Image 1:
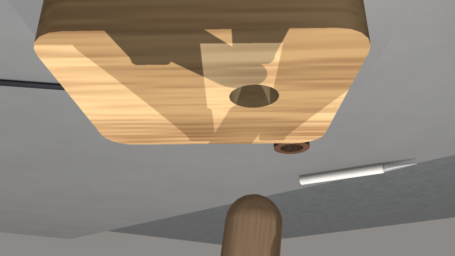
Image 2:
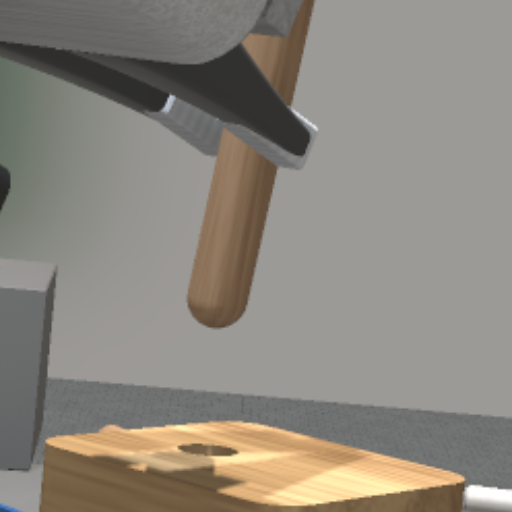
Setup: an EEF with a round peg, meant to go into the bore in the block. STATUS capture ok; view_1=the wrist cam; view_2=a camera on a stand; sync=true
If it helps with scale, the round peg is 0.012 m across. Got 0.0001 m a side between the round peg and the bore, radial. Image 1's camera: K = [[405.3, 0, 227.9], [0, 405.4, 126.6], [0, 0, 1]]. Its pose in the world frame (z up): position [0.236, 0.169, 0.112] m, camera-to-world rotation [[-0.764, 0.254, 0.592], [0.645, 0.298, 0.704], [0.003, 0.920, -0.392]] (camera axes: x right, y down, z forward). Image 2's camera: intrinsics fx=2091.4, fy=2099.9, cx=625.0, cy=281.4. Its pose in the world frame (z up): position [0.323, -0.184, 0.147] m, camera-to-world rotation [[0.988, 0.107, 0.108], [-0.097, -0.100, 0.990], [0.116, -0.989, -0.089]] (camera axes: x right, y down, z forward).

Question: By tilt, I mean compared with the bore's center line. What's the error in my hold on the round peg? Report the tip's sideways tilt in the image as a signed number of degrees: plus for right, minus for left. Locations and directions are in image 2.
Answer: -6.5°
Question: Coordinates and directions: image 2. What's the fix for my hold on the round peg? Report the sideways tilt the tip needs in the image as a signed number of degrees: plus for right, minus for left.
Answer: 6.5°
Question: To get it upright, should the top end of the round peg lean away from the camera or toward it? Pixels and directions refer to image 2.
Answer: away
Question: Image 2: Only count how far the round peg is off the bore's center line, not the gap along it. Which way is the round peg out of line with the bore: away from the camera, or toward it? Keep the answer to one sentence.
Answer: It is out of line toward the camera.
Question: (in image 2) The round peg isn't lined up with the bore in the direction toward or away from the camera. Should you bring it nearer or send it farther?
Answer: Farther
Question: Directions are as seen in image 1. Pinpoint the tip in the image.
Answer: (256, 195)
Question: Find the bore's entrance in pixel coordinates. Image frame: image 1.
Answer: (254, 96)
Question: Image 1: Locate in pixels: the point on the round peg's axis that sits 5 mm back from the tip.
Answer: (254, 218)
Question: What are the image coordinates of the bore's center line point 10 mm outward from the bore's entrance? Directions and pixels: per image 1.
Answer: (255, 134)
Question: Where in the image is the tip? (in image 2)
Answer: (211, 326)
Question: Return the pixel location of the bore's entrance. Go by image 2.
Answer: (208, 450)
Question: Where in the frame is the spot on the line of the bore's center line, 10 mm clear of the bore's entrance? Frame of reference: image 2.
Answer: (213, 401)
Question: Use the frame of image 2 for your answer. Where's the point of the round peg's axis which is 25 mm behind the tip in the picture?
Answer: (237, 205)
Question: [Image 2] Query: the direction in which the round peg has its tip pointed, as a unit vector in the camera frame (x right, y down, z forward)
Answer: [-0.24, 0.96, 0.14]
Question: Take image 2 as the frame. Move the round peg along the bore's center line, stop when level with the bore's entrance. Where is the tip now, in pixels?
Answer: (198, 451)
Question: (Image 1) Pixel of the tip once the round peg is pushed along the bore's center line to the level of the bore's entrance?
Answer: (253, 91)
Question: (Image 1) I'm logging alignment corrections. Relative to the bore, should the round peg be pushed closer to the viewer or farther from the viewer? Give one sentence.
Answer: It should be pushed farther from the viewer.
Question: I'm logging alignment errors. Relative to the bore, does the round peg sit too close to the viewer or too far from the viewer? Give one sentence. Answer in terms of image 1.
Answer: It sits too close to the viewer.
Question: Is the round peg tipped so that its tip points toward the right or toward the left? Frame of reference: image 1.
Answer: Its tip points toward the right.
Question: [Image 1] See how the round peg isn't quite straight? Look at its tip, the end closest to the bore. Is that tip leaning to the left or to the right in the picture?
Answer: Right
